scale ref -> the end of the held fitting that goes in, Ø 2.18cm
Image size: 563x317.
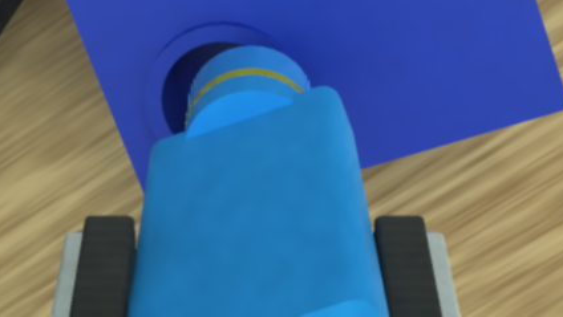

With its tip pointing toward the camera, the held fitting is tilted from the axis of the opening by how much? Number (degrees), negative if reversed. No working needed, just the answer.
+1
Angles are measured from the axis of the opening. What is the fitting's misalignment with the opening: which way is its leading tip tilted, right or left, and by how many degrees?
Left, 6 degrees
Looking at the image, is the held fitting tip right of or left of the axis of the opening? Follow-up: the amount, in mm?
Right, 4.5 mm
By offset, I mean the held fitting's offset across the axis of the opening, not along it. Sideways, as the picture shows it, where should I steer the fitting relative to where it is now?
Further left
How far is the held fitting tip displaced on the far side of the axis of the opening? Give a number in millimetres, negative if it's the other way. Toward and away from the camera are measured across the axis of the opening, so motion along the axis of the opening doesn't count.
-2.5
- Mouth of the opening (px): x=224, y=102
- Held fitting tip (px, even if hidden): x=251, y=102
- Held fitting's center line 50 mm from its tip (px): x=254, y=254
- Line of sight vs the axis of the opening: 22°
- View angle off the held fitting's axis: 23°
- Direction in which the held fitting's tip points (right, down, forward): [0.00, -0.27, 0.96]
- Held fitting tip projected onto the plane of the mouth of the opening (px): x=252, y=97
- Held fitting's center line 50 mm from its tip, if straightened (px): x=215, y=238
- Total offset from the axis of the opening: 5.2 mm
